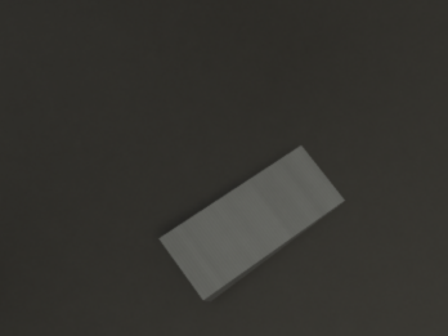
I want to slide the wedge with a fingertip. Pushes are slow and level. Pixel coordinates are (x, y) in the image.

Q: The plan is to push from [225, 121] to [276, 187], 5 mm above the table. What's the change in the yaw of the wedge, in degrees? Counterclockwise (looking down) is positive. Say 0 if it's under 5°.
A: -22
